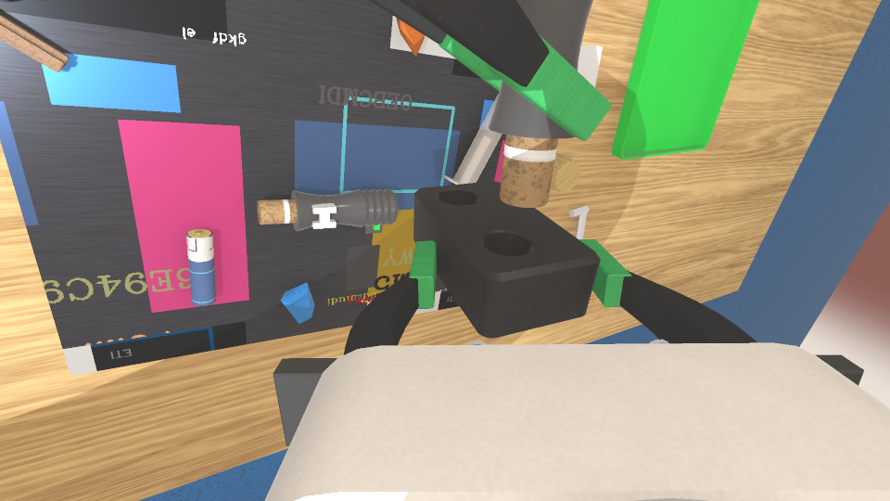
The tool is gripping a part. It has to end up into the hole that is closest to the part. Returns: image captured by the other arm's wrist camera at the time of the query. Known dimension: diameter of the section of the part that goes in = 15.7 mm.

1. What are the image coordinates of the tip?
(523, 200)

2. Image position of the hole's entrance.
(507, 242)

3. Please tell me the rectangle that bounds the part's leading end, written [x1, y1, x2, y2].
[500, 193, 546, 207]

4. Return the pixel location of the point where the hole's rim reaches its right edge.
(532, 246)

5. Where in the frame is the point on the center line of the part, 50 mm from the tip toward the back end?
(546, 26)

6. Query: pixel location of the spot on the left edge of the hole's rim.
(482, 238)

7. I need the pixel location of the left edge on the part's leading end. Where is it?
(500, 197)

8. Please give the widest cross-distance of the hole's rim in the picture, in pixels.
51 px

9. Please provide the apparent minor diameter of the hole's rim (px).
23 px

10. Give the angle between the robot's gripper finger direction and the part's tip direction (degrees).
62 degrees

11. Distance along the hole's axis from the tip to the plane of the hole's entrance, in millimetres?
14.4 mm

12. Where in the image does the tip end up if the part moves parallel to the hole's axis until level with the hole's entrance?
(517, 239)

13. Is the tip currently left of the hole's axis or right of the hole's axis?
right

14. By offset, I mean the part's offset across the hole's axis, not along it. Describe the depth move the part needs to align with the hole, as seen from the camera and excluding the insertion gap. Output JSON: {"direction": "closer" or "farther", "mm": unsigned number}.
{"direction": "closer", "mm": 3.3}

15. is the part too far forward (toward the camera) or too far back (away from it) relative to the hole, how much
too far back, 3.3 mm

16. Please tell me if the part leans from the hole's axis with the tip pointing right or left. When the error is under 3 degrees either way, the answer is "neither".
neither

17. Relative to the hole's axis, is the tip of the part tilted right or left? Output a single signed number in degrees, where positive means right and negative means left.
1

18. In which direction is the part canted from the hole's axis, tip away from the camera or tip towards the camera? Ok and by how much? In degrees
towards, 5 degrees

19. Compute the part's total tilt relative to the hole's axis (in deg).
5 degrees
